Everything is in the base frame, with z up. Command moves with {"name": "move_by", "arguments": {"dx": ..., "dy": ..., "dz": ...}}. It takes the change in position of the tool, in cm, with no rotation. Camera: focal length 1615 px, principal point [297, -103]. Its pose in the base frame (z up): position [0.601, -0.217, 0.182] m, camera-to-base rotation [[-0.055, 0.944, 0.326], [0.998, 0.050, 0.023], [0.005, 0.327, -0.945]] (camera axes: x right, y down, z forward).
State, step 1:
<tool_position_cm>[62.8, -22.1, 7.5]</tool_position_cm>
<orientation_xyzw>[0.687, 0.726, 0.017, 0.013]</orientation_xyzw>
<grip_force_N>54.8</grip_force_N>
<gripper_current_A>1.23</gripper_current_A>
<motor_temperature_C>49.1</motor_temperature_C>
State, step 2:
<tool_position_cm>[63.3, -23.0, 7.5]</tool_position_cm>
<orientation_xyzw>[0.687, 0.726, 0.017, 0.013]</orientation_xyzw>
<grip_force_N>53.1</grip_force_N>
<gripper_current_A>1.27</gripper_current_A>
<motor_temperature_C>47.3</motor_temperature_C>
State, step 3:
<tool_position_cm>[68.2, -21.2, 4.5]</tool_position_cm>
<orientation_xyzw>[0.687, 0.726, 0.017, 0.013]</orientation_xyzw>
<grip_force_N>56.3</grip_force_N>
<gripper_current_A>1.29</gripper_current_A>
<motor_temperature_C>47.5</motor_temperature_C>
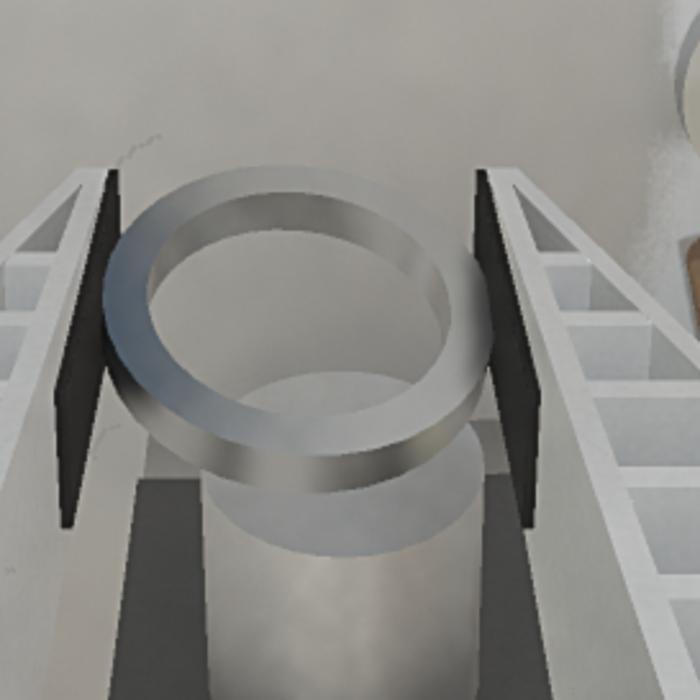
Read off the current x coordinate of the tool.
68.2
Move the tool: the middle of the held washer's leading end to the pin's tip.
{"name": "move_by", "arguments": {"dx": 1.2, "dy": 0.5, "dz": 0.1}}
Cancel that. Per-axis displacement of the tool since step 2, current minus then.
[4.9, 1.8, -3.0]
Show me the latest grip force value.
56.3 N
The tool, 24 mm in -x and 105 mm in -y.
{"name": "move_by", "arguments": {"dx": -2.4, "dy": -10.5, "dz": 0.0}}
